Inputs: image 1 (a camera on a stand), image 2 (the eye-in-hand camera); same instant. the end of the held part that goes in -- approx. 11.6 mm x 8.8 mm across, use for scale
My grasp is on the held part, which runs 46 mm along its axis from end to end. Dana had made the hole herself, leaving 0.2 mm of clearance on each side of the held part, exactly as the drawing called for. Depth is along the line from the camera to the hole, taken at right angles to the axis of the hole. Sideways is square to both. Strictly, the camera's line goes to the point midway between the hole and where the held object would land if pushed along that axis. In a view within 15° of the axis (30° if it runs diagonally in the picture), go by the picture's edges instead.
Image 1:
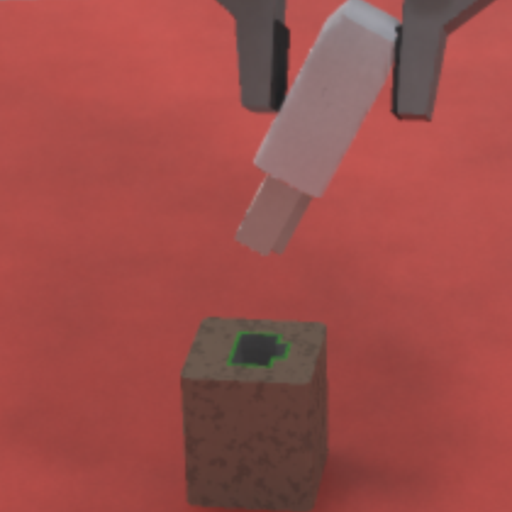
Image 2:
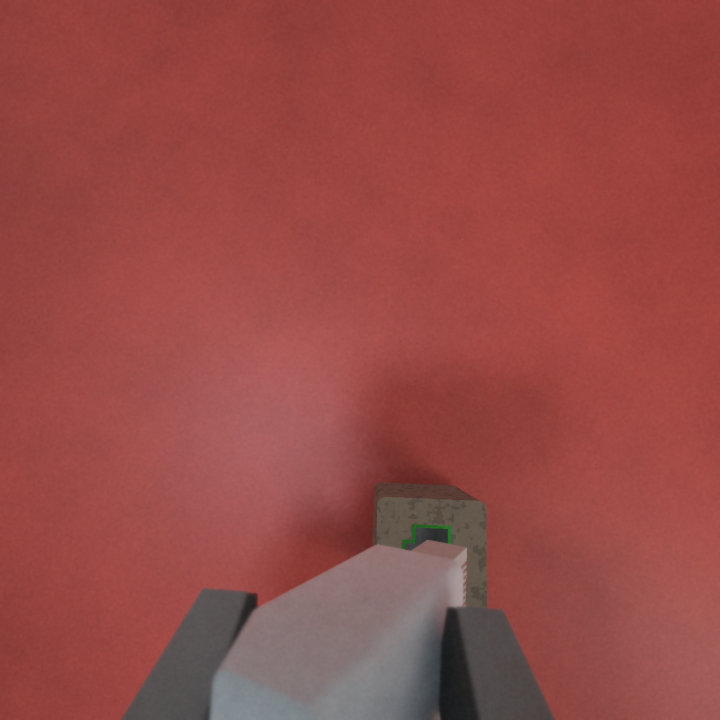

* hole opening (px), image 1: (254, 349)
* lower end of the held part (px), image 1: (255, 236)
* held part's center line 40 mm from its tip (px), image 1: (356, 49)
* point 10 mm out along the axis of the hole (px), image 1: (253, 301)
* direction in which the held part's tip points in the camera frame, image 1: [-0.46, 0.77, 0.45]
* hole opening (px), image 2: (431, 557)
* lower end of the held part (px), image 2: (446, 580)
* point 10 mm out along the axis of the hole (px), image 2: (439, 572)
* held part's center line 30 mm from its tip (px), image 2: (361, 667)
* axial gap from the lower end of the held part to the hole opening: 24.5 mm
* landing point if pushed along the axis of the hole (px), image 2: (424, 542)
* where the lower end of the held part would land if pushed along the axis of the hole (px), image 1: (259, 357)
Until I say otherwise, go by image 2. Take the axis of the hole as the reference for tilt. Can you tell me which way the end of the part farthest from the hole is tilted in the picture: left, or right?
Left
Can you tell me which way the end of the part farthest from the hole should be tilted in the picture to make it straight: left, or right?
Right
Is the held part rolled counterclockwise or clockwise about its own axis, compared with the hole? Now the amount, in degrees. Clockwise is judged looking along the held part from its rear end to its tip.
clockwise, 1°
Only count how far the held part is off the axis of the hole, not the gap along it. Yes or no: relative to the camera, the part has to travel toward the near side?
No
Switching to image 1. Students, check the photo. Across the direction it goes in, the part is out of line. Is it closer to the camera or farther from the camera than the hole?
Closer
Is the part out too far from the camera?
No
